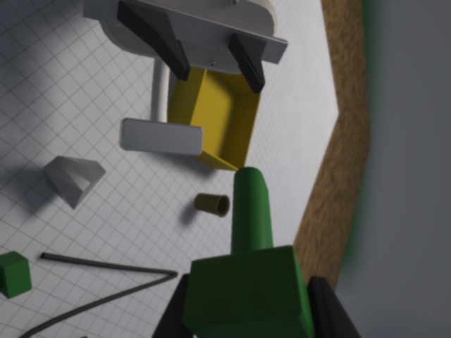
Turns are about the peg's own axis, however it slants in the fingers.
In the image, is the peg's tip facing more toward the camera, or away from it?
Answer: away
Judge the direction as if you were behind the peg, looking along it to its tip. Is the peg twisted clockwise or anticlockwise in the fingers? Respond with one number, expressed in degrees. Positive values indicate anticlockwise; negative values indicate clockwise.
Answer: 19
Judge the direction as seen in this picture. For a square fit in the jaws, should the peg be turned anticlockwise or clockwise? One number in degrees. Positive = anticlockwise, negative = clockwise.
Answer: -19
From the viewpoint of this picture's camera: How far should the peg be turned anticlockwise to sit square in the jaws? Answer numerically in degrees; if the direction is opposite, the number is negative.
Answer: -19
